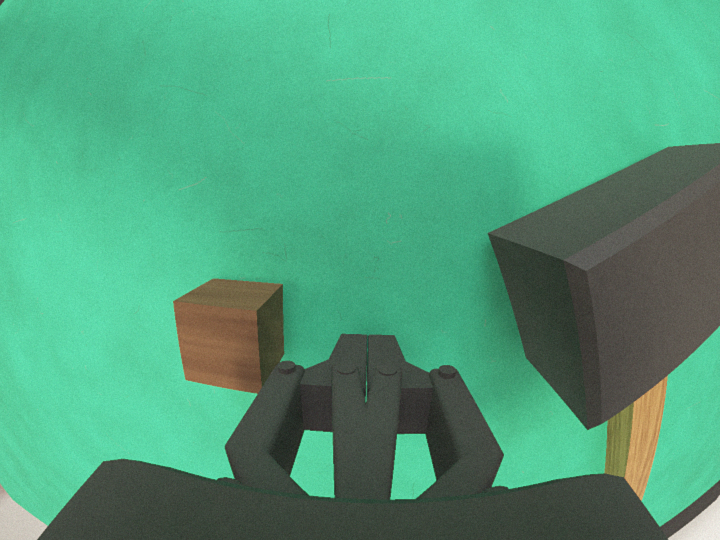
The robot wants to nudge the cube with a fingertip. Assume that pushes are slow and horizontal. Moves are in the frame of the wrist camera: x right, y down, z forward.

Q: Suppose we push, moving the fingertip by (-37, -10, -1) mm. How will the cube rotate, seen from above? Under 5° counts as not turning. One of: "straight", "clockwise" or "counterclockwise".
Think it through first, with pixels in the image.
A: The push goes from (367, 354) to (259, 325).
In the image, it goes mostly left.
The center of mass is at (233, 331). Projected to the push's height, it's at (243, 321).
The push's line passes through the center of mass.
Pushing left, through the center of mass, slides it with almost no turn.
Answer: straight

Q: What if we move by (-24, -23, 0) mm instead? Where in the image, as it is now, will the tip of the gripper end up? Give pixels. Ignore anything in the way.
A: (294, 286)
